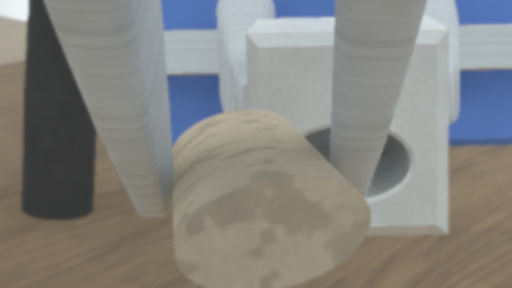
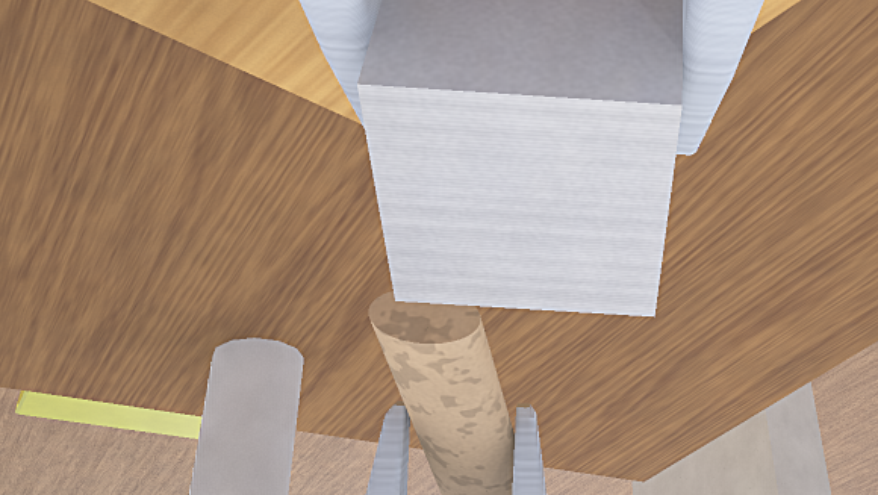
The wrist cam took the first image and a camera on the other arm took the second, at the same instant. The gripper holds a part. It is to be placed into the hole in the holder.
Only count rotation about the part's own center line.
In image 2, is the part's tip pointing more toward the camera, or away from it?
toward

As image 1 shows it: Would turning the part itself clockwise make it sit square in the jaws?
yes
